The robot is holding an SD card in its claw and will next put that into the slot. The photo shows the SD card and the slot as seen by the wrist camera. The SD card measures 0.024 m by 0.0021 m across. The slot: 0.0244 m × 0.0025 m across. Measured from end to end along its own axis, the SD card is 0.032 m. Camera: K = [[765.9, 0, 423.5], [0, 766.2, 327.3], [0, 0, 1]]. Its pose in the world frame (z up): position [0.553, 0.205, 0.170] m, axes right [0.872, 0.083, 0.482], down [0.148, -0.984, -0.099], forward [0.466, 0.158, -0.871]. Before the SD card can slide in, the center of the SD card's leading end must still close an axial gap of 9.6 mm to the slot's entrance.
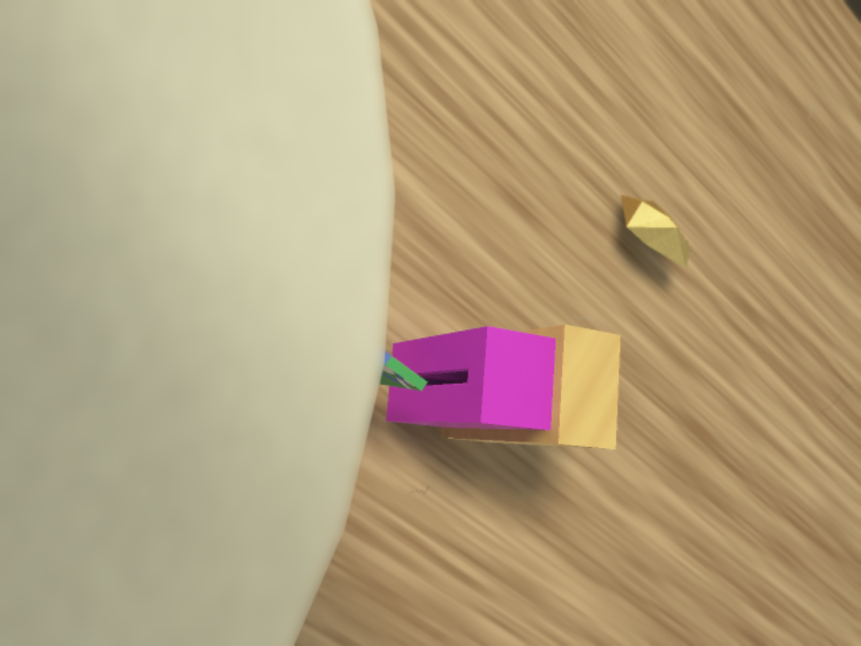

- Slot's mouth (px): (436, 378)
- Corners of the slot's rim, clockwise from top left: (411, 375), (467, 370), (466, 382), (410, 386)
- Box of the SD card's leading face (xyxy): [378, 376, 427, 391]
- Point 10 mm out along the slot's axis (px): (395, 373)
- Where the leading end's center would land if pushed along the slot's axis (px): (441, 388)
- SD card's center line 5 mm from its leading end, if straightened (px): (379, 380)

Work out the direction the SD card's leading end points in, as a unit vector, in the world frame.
[0.89, -0.45, 0.03]

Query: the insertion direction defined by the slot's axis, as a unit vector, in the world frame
[1.00, 0.00, 0.00]

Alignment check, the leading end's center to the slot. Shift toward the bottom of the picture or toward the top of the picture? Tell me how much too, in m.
0.002 m up

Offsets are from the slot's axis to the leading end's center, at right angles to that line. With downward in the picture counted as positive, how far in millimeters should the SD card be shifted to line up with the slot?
-2 mm

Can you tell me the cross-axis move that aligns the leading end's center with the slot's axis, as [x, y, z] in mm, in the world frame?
[0.0, 2.2, -2.3]

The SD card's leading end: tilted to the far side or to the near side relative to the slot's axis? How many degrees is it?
5° to the near side

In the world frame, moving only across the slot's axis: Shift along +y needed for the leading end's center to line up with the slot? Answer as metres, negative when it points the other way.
0.002

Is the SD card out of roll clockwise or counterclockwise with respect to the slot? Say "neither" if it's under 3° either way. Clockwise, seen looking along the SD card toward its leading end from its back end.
Clockwise

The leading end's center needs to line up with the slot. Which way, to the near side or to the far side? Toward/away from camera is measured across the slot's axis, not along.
Far side

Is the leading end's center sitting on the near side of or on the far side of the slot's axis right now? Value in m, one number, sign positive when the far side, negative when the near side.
-0.002

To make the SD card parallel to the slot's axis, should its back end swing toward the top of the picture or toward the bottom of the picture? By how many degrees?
26° down

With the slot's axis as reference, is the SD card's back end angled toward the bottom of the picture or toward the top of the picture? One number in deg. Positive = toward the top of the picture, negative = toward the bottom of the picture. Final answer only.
26

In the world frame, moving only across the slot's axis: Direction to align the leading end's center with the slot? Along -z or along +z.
-z
